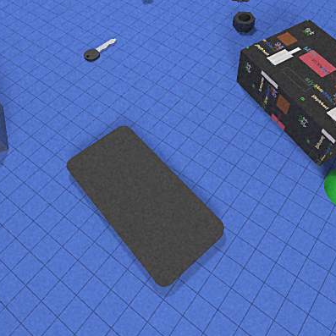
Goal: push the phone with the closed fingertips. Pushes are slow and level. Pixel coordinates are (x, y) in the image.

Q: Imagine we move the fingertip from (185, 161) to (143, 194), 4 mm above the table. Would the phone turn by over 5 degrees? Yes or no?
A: No
